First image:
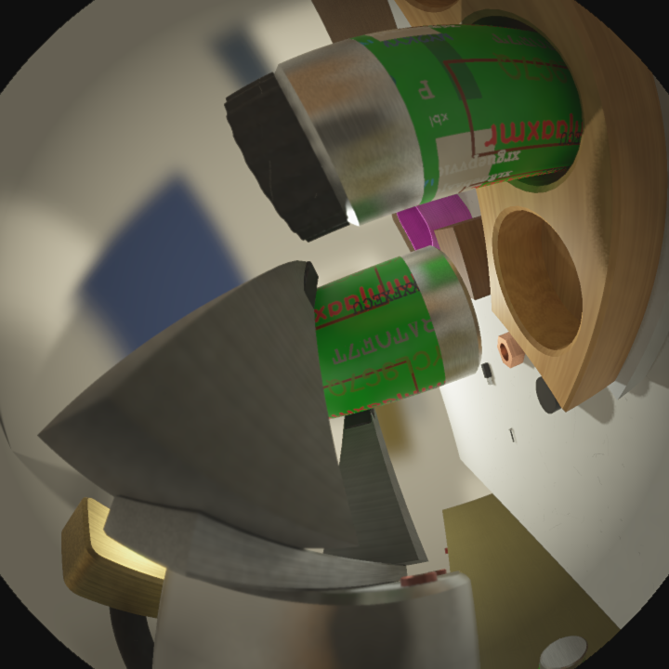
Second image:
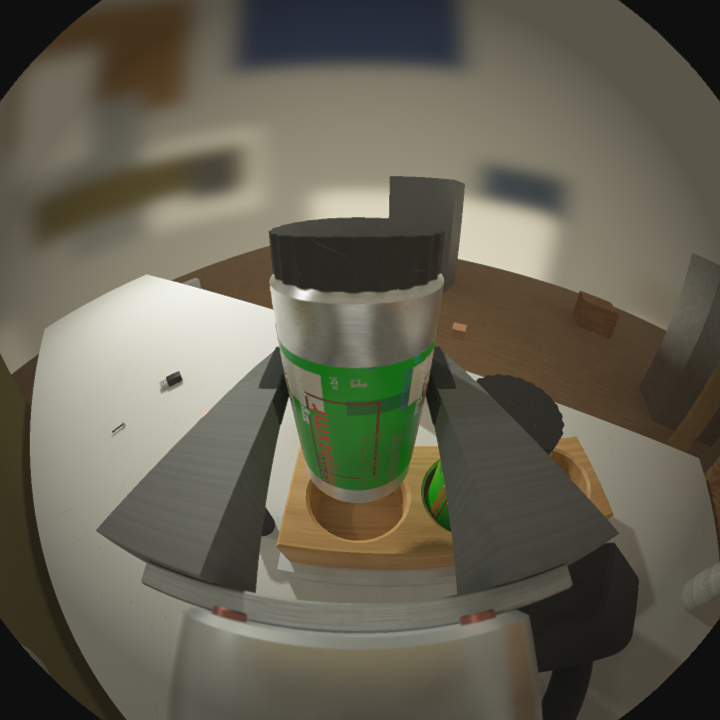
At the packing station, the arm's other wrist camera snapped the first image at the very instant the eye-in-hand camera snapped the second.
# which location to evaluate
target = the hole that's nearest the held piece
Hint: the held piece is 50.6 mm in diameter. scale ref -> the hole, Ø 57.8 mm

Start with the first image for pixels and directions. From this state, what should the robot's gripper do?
It's lined up and straight, so slide it straight in.
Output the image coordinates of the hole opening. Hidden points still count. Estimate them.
(530, 283)
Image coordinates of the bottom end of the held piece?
(455, 308)
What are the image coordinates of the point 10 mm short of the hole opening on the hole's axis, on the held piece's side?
(511, 290)
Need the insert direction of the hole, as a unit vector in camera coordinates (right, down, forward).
[0.92, -0.33, -0.23]
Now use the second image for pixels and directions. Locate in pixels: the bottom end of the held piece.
(357, 459)
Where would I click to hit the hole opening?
(358, 494)
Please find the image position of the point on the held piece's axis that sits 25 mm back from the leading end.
(357, 425)
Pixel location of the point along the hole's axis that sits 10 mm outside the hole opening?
(358, 486)
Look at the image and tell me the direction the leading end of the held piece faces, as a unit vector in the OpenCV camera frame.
[0.00, 0.82, 0.57]
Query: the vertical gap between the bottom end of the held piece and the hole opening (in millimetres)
35.0
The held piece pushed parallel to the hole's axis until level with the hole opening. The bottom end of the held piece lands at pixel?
(358, 491)
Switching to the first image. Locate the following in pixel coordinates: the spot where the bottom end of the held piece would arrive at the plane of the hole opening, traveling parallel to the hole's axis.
(528, 281)
